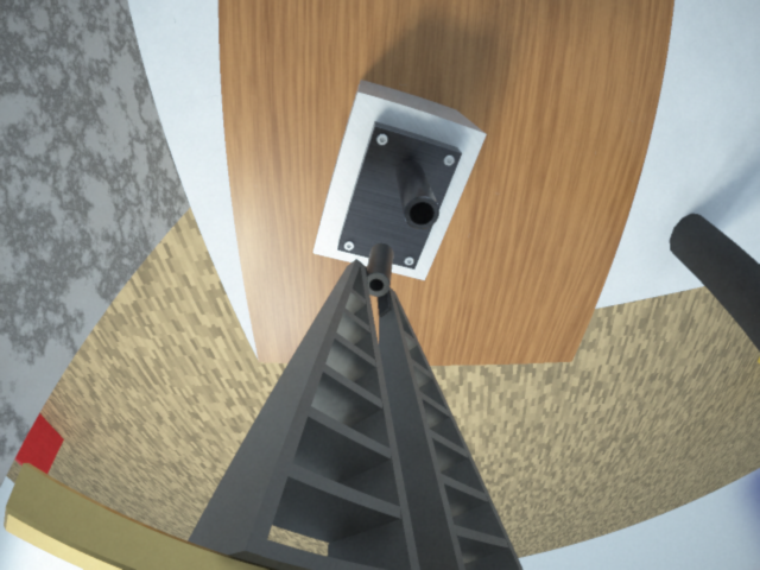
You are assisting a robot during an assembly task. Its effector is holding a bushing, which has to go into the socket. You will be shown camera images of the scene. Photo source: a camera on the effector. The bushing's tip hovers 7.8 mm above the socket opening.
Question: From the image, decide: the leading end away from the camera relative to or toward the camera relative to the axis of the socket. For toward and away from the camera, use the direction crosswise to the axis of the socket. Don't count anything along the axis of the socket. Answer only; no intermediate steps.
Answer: Away
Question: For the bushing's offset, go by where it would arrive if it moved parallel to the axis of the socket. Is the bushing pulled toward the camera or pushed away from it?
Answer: pushed
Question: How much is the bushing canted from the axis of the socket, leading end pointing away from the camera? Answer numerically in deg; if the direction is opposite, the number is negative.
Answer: +6
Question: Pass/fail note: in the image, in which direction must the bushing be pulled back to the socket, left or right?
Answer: Right
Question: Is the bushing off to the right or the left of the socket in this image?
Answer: The left
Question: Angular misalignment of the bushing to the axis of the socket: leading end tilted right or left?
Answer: Right
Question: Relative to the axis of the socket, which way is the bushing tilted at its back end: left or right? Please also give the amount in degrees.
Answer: Left, 5°
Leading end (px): (381, 254)
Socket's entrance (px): (421, 213)
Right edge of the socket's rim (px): (434, 211)
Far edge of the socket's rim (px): (423, 224)
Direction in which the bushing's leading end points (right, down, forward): [0.07, -0.50, 0.86]
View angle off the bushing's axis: 25°
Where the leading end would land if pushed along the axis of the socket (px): (381, 244)
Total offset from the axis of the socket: 21.0 mm
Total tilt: 8°
